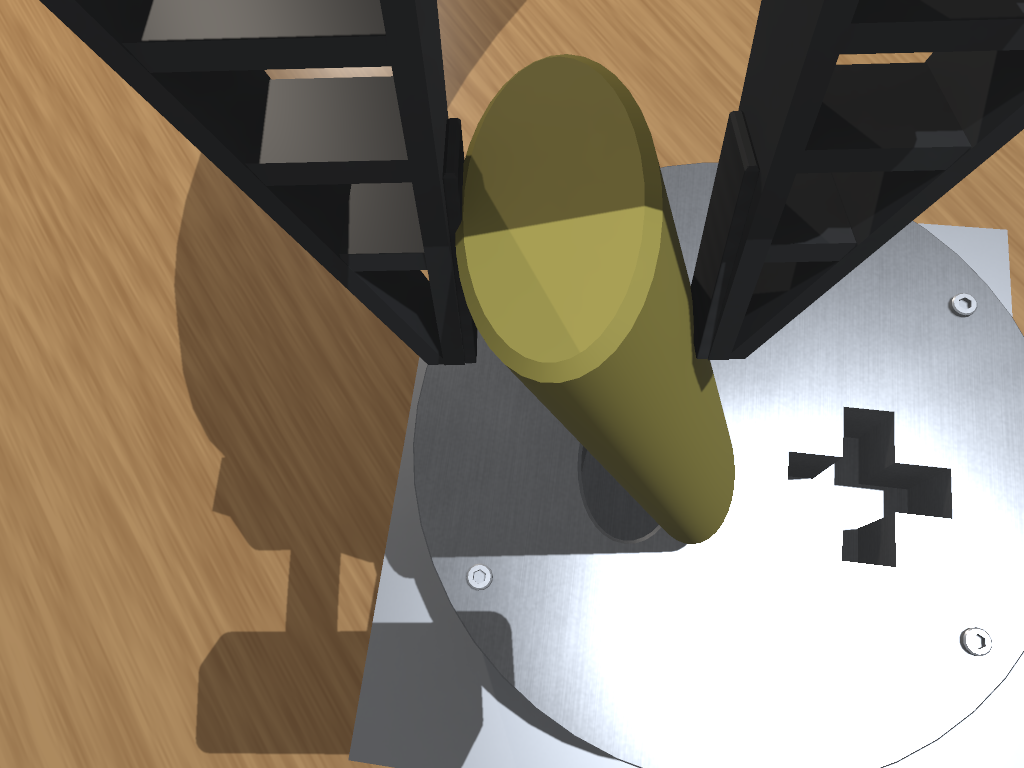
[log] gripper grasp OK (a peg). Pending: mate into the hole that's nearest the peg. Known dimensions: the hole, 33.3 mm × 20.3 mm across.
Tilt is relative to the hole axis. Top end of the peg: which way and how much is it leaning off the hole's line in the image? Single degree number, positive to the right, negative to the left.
-13°
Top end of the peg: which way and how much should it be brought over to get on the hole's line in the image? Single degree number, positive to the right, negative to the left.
13°
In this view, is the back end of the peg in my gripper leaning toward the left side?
Yes
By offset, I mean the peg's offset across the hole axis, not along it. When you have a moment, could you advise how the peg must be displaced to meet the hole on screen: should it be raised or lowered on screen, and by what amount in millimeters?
Raised, 4 mm
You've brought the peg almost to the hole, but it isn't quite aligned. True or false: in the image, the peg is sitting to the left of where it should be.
False
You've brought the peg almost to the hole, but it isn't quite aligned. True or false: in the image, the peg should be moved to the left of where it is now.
True
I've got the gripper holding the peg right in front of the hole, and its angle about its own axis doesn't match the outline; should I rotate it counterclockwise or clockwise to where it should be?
Rotate it 8° clockwise.
